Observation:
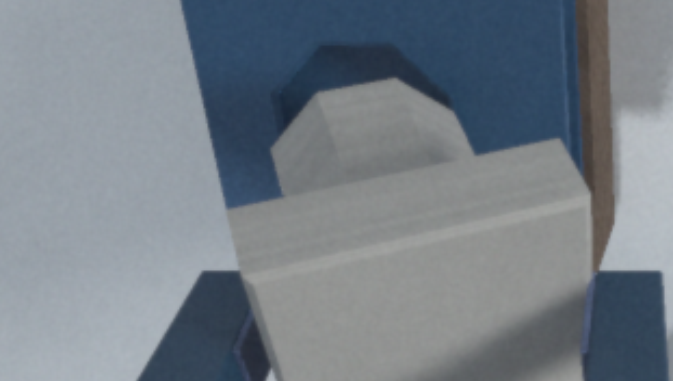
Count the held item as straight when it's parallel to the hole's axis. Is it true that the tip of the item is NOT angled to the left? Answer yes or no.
no

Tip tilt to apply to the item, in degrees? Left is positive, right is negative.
-28°

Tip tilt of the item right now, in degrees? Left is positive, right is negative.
+28°

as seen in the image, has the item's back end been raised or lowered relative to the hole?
it's been lowered.

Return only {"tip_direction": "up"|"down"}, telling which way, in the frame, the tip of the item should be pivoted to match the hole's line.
{"tip_direction": "down"}

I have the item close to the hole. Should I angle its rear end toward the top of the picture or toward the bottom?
Top

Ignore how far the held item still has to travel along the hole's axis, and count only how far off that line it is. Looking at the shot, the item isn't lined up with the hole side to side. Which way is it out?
Right

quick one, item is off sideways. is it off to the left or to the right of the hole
to the right

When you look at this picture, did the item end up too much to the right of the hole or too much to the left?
right
